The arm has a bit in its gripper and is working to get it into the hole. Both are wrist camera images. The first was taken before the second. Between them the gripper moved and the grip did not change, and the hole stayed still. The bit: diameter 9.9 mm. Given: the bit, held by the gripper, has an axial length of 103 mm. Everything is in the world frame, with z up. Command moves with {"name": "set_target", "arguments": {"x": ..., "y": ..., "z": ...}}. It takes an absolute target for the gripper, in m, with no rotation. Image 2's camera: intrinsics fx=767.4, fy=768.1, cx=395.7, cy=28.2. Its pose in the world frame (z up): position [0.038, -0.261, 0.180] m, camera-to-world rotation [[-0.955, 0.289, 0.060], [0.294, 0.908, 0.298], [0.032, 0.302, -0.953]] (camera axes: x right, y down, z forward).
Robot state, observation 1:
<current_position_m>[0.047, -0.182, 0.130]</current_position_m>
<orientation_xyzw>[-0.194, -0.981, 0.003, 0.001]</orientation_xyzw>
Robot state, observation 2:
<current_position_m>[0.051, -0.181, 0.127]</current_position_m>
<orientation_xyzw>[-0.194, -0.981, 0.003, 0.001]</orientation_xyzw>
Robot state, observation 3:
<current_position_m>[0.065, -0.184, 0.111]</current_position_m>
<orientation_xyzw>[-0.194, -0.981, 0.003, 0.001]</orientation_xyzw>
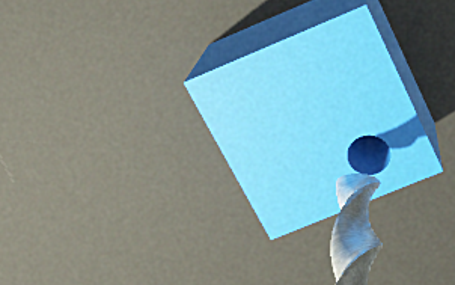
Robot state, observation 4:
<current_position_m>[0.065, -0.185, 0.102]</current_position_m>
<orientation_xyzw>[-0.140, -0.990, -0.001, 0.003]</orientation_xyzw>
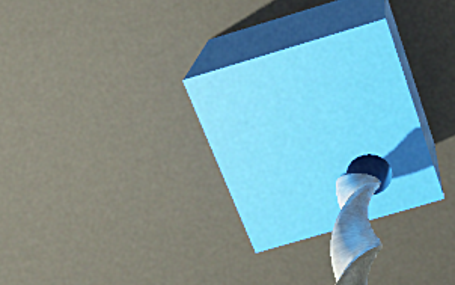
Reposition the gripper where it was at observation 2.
{"name": "set_target", "arguments": {"x": 0.051, "y": -0.181, "z": 0.127}}

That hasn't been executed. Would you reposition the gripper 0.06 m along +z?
{"name": "set_target", "arguments": {"x": 0.065, "y": -0.185, "z": 0.162}}
